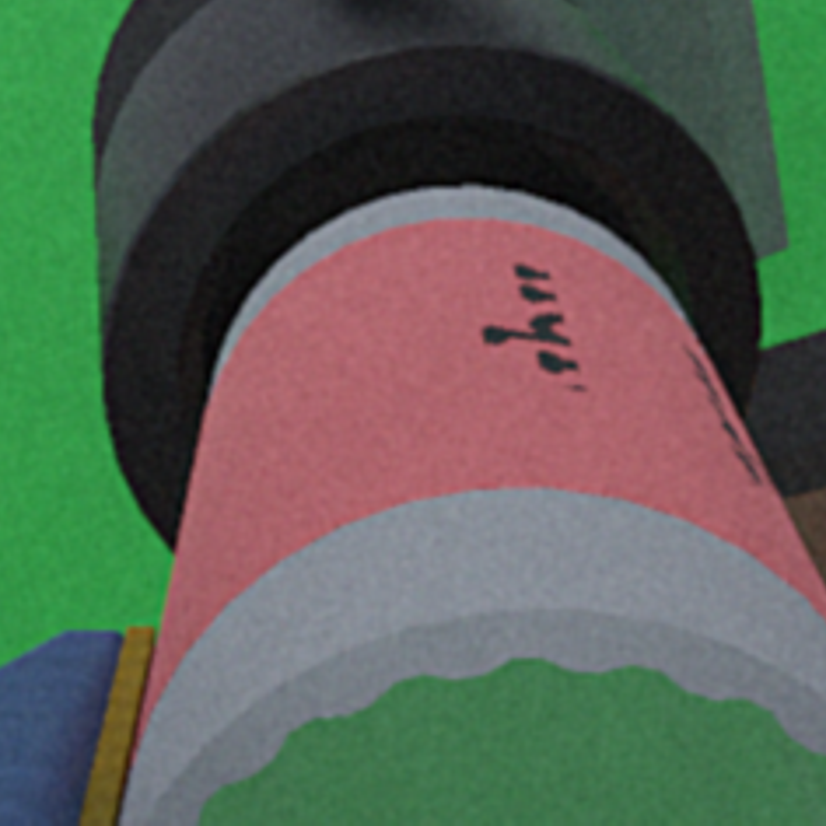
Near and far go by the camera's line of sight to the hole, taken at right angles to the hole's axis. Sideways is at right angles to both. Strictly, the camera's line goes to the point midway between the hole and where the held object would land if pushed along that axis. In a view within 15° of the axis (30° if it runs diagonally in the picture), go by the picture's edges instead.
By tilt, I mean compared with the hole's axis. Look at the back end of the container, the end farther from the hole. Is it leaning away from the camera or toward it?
Toward it

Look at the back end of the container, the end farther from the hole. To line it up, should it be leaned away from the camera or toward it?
Away

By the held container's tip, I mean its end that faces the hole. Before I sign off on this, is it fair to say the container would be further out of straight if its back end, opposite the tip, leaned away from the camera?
No

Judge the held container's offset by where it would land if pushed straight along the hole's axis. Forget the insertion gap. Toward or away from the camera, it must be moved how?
Away from the camera

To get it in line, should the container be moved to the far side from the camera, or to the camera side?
To the far side from the camera, 2.2 mm.

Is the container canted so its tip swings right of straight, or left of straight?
Right

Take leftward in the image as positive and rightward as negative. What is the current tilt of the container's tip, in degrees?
-5°
